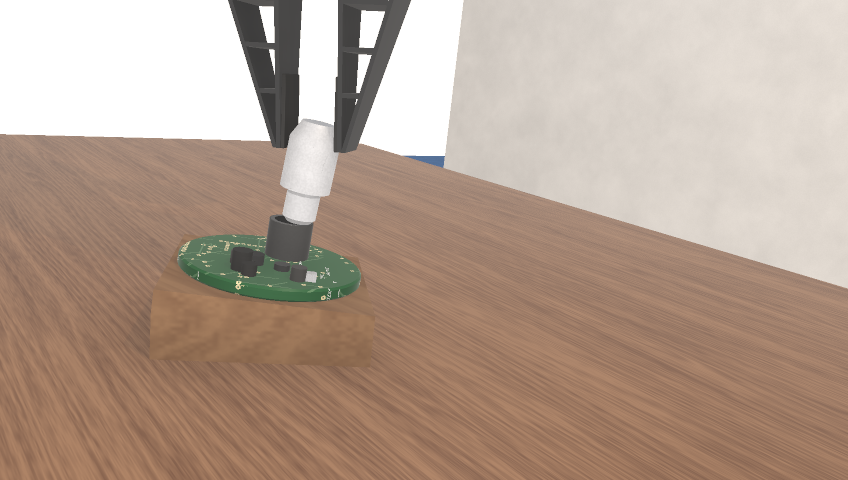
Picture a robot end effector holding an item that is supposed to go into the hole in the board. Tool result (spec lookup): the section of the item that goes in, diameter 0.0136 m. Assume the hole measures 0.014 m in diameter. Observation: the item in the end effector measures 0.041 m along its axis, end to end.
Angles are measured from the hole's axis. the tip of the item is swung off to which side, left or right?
left

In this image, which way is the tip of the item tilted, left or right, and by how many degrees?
Left, 3 degrees

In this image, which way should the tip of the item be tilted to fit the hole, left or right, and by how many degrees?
Right, 3 degrees

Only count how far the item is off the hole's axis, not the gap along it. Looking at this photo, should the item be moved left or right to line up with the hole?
It should be moved left.

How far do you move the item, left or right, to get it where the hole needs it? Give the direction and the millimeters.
3 mm left

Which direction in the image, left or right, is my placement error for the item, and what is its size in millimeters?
Right, 3 mm
